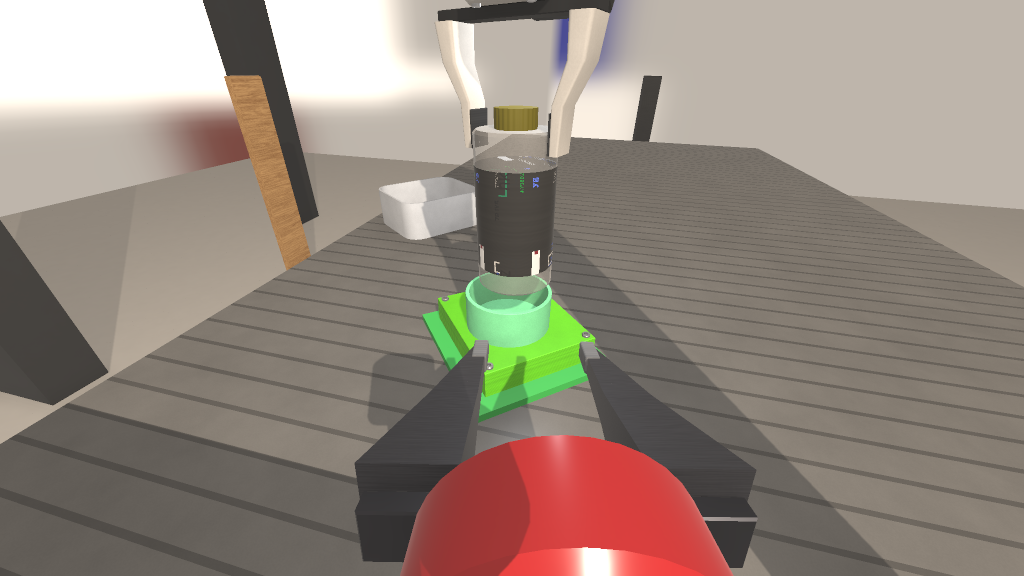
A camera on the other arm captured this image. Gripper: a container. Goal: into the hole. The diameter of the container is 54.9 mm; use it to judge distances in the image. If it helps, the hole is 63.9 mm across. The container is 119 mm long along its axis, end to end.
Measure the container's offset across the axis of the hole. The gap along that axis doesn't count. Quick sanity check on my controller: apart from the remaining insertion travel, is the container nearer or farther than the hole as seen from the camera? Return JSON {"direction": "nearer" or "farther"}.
{"direction": "nearer"}
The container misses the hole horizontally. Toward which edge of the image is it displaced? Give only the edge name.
right
